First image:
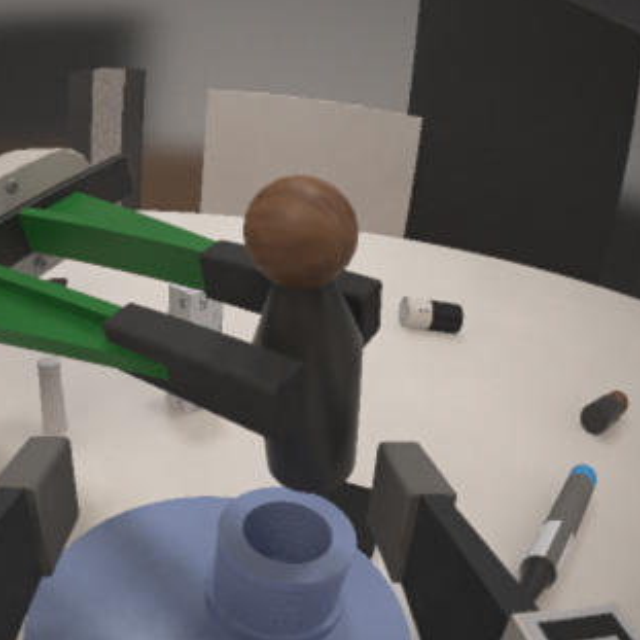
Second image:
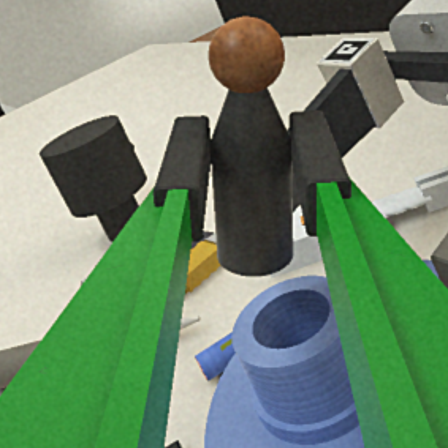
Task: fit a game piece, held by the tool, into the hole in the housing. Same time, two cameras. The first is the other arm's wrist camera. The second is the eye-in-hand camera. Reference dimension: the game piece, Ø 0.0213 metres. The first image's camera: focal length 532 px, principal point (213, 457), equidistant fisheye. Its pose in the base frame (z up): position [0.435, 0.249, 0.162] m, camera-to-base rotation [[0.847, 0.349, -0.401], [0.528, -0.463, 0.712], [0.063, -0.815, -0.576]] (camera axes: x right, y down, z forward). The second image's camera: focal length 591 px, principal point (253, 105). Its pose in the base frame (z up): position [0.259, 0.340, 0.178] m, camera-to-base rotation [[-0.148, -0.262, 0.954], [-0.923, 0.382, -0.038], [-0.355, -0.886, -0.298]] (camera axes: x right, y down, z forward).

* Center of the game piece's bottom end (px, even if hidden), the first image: (311, 458)
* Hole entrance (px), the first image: (287, 530)
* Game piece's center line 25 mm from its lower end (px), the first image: (308, 378)
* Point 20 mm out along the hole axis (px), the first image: (300, 468)
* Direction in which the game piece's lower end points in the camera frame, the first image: [0.15, 0.65, 0.75]
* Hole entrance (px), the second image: (290, 317)
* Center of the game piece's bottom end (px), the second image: (255, 255)
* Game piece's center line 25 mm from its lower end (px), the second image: (251, 174)
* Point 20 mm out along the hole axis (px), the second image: (266, 261)
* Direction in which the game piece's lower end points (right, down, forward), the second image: [0.04, 0.95, 0.32]
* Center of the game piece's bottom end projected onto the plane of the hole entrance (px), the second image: (282, 317)
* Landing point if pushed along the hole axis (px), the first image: (296, 528)
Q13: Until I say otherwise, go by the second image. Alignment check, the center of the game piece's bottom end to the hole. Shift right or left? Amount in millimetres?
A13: Right, 2.1 mm
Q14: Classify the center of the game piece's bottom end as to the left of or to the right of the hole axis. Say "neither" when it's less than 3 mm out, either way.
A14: neither
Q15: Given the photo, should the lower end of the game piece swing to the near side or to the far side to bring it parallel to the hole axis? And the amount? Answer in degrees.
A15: Near side, 4 deg
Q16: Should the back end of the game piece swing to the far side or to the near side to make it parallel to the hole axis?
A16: Far side
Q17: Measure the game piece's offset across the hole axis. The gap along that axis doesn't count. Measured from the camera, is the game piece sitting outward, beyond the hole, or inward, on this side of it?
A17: Outward
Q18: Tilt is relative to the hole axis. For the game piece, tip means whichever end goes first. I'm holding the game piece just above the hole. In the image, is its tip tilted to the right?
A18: No
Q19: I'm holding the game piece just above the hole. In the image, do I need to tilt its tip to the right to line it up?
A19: Yes
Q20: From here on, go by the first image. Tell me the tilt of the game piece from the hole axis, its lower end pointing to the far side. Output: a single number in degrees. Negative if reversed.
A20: 17
